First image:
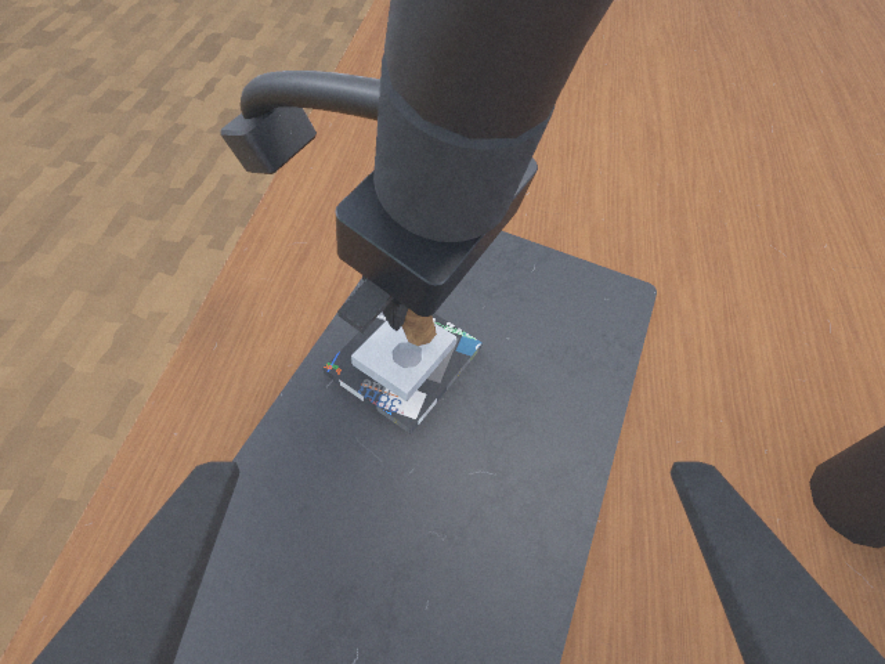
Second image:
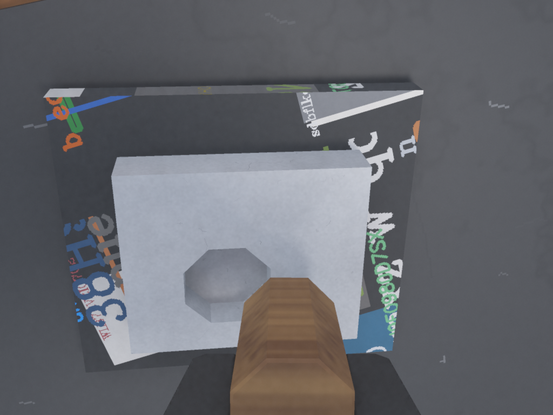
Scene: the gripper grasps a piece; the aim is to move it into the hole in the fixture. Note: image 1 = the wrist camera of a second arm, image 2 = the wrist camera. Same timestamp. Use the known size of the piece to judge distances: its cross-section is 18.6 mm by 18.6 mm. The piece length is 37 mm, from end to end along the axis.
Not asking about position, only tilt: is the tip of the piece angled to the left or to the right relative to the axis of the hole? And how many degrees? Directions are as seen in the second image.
6 degrees right
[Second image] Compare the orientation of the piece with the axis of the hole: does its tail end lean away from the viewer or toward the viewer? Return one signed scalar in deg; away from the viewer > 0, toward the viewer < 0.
-14
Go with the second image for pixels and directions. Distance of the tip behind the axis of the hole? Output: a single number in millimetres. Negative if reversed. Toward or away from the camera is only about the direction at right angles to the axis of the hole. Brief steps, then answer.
The second image: tip at (289, 319), hole at (227, 286)
The first image: tip at (421, 333), hole at (407, 354)
Let g be the gap along the axis, d the offset away from the second image's camera, and s the offset to the right in the second image
s ≈ 11.7 mm
In the second image it looks 8.1 mm out along the axis: 0.54 g + 0.84 d - 0.07 s = 8.1
In the first image it looks 13.4 mm out along the axis: 0.54 g - 0.4 d + 0.75 s = 13.4
Solving: g = 11.1 mm, d = 3.5 mm
So: 3.5
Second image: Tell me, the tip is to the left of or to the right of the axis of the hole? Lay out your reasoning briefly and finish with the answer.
Tip at (289, 319), hole at (227, 286)
Gap along the axis ≈ 11.1 mm
Pushed straight in, it lands at (281, 289)
Its miss has a component of 52.7 px to the right
Scale that way ≈ 4.49 px/mm
Offset = 52.7 / 4.49 = 11.7 mm
So: Right
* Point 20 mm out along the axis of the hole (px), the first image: (408, 336)
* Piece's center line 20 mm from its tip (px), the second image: (290, 363)
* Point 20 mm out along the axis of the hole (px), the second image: (233, 343)
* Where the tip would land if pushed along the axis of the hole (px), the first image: (421, 343)
